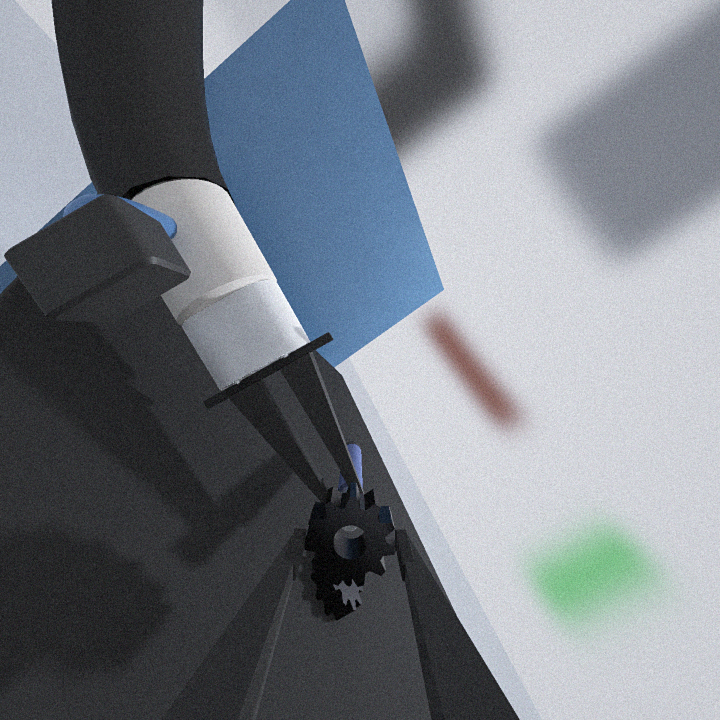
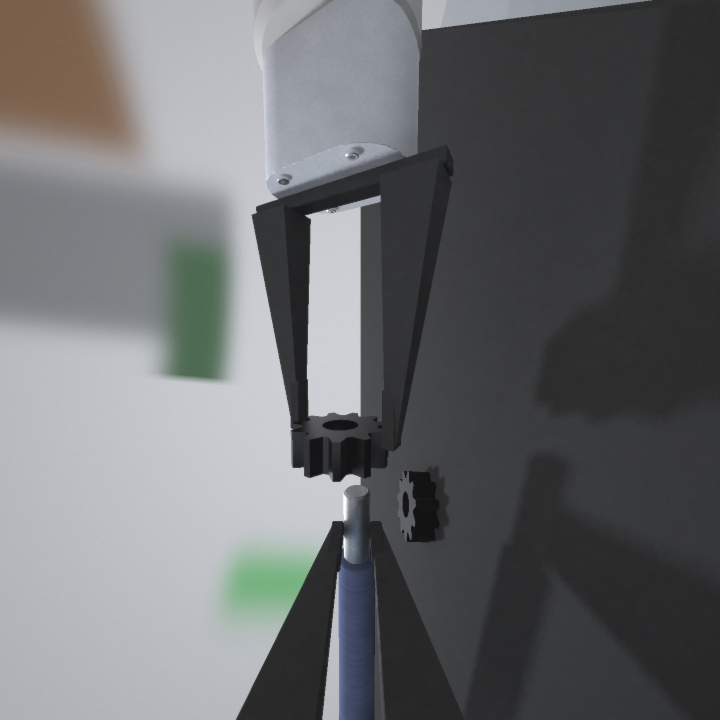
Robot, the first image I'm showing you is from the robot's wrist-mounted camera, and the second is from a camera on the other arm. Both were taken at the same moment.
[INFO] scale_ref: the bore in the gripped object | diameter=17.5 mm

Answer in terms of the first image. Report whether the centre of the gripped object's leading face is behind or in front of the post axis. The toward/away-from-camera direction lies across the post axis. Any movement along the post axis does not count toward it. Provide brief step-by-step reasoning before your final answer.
The first image: leading end at (351, 523), post at (348, 522)
The second image: leading end at (340, 457), post at (356, 490)
Let g be the gap along the axis, d the offset away from the first image's camera, and s the offset to the right in the first image
s ≈ 1.6 mm
In the first image it looks 0.4 mm out along the axis: 0.5 g + 0.86 d - 0.01 s = 0.4
In the second image it looks 14.5 mm out along the axis: 0.87 g + 0.42 d + 0.27 s = 14.5
Solving: g = 22.2 mm, d = -12.4 mm
Answer: In front
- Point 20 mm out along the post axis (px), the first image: (347, 542)
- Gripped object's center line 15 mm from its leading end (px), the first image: (350, 540)
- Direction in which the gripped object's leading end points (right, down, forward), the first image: [-0.01, -0.03, 1.00]
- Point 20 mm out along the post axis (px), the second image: (357, 453)
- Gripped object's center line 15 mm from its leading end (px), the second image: (340, 427)
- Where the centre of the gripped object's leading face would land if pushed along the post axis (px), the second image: (340, 501)
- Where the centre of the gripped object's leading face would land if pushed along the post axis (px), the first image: (351, 503)

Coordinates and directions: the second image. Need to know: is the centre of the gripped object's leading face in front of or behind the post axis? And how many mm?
In front, 9.3 mm

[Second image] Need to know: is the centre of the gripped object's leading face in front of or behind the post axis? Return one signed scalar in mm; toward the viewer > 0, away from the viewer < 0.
+9.3
